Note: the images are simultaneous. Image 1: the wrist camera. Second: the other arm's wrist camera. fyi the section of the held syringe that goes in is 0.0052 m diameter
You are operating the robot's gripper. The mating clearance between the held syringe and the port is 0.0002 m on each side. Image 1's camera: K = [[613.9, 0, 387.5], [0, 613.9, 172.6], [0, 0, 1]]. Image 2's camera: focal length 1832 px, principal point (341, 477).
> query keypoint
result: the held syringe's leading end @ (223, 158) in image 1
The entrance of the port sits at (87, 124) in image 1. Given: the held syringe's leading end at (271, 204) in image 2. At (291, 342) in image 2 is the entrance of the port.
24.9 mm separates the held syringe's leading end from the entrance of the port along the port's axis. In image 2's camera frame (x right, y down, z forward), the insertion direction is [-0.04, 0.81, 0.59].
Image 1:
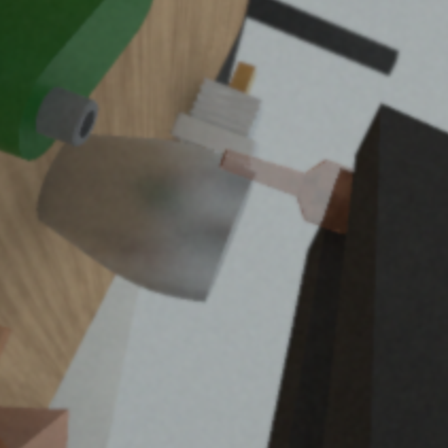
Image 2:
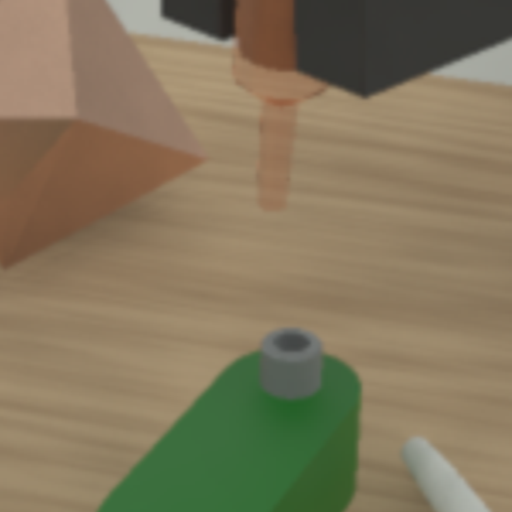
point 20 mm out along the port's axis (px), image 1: (191, 162)
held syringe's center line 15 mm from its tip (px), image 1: (294, 182)
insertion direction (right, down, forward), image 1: [-0.92, -0.36, -0.16]
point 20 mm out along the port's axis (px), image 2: (295, 223)
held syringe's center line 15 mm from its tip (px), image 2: (279, 106)
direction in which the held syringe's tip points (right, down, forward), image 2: [-0.09, 0.80, 0.60]
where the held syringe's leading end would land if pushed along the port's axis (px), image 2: (268, 355)
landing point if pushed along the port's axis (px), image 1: (99, 112)
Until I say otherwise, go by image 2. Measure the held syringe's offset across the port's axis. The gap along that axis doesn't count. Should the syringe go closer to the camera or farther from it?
Farther
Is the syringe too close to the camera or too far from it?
Too close
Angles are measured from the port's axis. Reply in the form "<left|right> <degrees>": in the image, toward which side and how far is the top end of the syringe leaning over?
right 3.0
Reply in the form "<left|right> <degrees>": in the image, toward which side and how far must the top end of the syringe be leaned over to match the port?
left 3.0
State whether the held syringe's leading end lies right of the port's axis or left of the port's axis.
left
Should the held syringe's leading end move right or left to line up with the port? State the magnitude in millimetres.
3.4 mm right
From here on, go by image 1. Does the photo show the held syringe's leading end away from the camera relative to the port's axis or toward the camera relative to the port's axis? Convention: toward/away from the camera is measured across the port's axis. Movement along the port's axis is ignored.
away
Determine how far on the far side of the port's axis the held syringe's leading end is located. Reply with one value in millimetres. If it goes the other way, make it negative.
4.2
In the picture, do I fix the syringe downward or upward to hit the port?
Fix it downward in the picture.
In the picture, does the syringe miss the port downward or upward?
It misses upward in the picture.
